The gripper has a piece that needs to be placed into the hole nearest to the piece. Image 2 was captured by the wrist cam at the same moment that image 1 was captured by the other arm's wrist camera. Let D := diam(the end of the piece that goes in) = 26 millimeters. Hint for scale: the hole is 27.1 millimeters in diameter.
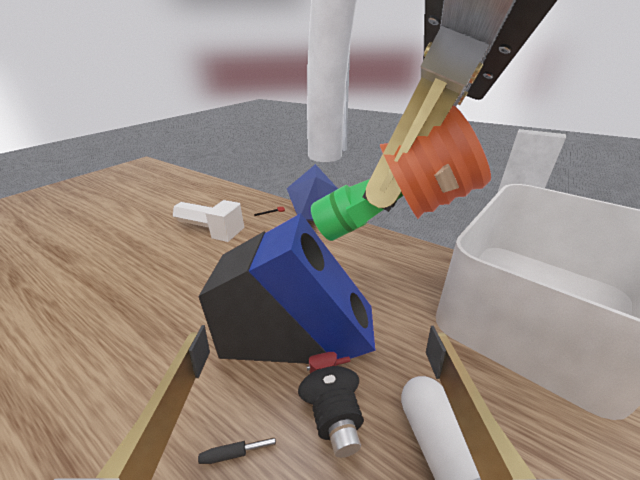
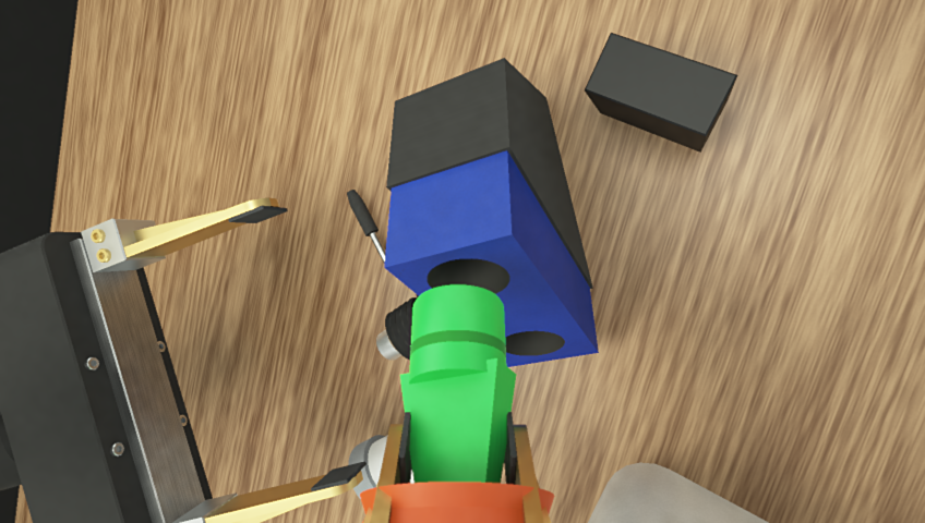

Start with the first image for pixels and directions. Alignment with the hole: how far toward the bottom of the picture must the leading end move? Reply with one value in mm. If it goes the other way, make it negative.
13.6
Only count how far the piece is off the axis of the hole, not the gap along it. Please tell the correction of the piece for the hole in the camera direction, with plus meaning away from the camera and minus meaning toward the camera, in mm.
+3.1 mm
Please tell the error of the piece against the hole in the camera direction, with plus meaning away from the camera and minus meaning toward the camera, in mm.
-3.1 mm
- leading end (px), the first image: (322, 222)
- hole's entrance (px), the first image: (312, 251)
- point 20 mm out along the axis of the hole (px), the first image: (339, 238)
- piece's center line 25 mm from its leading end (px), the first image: (358, 203)
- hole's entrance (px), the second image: (468, 280)
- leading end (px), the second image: (458, 305)
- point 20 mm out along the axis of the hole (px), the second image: (468, 337)
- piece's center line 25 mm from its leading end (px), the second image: (458, 390)
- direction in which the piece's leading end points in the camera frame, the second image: [0.00, -0.86, 0.51]
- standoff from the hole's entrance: 15.8 mm
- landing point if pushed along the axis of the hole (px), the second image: (458, 258)
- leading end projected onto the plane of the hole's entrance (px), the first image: (301, 233)
